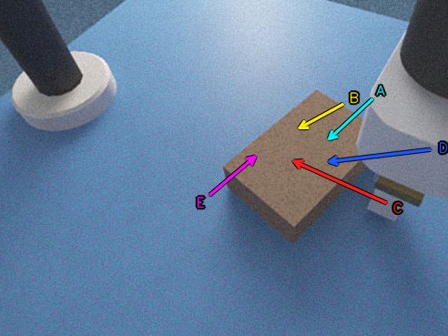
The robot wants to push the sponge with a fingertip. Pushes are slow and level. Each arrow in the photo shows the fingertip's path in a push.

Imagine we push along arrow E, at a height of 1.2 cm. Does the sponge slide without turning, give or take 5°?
No.
